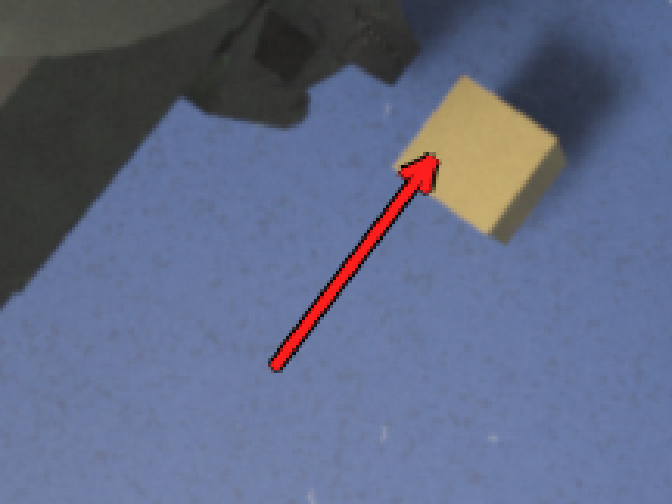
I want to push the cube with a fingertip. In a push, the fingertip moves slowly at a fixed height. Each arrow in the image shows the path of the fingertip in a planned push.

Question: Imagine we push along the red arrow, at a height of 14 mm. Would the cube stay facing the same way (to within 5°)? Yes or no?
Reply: No
